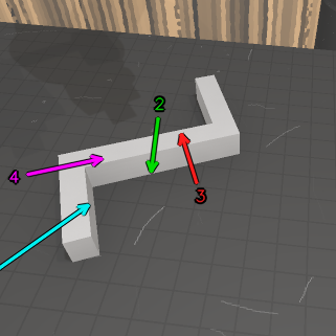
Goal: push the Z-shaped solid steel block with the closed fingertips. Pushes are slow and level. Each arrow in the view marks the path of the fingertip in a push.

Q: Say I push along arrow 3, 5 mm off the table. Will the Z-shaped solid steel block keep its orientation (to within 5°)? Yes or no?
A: No
